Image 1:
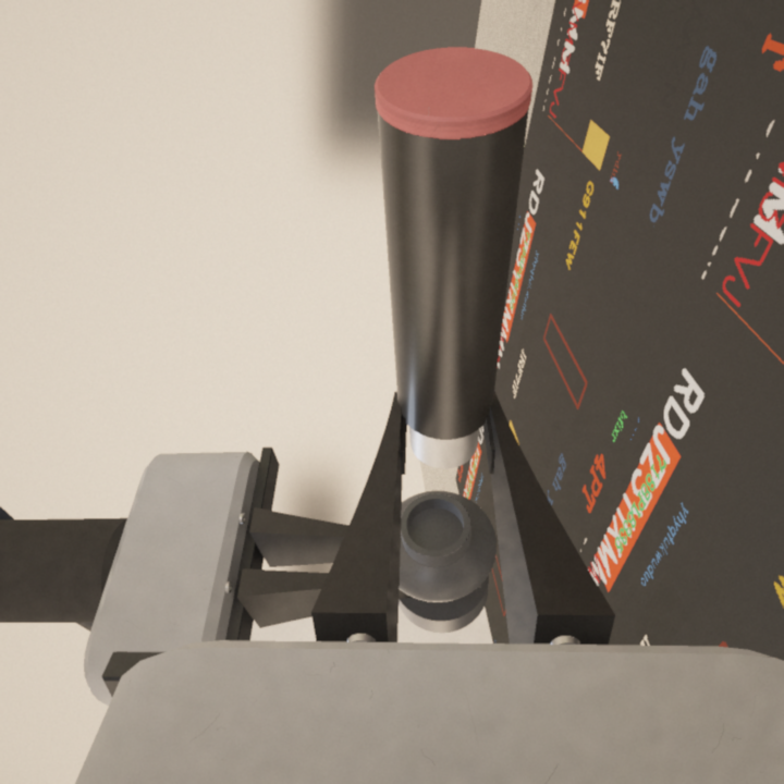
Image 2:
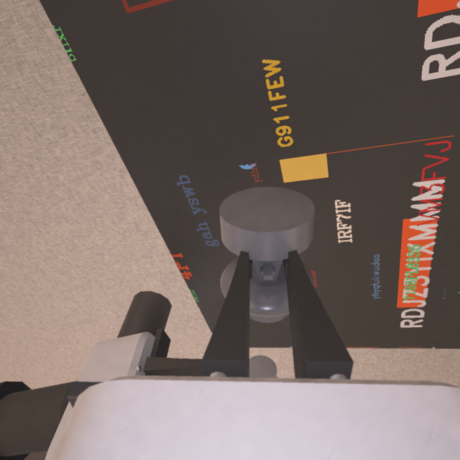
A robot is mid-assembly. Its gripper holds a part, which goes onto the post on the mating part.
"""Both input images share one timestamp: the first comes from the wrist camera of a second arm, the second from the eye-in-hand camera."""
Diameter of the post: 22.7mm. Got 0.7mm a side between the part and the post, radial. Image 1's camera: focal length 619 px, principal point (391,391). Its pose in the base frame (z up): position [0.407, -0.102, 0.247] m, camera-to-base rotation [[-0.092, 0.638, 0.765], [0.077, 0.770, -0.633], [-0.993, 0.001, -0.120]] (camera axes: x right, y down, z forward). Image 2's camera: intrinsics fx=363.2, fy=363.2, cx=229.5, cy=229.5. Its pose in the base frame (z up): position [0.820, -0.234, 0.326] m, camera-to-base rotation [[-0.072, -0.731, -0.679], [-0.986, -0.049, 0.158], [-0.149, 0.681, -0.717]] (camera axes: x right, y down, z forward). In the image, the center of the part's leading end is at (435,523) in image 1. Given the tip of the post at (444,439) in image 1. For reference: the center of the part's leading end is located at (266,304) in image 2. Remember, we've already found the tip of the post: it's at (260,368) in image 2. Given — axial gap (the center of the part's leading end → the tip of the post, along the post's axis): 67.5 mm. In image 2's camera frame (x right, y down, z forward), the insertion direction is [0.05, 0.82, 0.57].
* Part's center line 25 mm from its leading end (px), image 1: (437,550)
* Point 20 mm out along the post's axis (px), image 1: (443,471)
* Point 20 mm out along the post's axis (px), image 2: (260,351)
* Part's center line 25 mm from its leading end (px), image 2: (266,271)
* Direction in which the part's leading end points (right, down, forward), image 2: [0.06, 0.85, 0.53]
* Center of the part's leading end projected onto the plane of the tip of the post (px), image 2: (266,372)
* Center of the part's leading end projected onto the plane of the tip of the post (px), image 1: (435,430)
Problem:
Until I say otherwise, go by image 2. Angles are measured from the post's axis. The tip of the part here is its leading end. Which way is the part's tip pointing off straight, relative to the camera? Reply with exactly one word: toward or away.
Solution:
toward
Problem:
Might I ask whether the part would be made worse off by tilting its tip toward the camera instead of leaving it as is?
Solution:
Yes
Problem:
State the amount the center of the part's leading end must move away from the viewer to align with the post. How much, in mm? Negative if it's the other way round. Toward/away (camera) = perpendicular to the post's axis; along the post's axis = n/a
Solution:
2.6
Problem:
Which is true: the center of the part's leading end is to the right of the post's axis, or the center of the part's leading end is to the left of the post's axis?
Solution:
Right
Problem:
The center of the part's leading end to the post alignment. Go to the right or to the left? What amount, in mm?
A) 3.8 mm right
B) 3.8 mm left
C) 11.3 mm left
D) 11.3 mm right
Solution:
B
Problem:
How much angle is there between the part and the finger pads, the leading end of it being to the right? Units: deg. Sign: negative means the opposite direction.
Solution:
1
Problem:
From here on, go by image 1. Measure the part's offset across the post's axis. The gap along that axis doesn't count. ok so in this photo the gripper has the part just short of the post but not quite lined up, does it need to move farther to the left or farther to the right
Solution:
farther to the right
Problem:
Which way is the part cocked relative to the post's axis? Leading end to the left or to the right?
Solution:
Left
